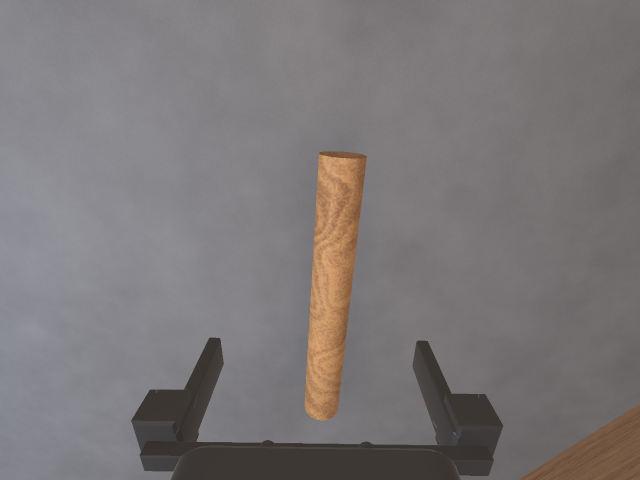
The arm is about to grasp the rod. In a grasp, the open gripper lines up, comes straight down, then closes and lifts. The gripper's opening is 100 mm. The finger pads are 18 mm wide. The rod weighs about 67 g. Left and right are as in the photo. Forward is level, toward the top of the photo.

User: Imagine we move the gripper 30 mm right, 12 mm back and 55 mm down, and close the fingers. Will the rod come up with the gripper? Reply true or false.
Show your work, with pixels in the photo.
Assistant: Open fingertips: (291, 306) and (433, 308)
Their height above the table: 10 mm
Way in: clear.
The fingers overlap it by 17 mm from their tips.
Width at the pads: 27 mm
Once gripped, the pads press on it head-on.
Weight: about 67 g
Center of mass: (330, 301), 7 mm horizontally from the middle of where it's gripped
The pads can hold that.
Answer: true
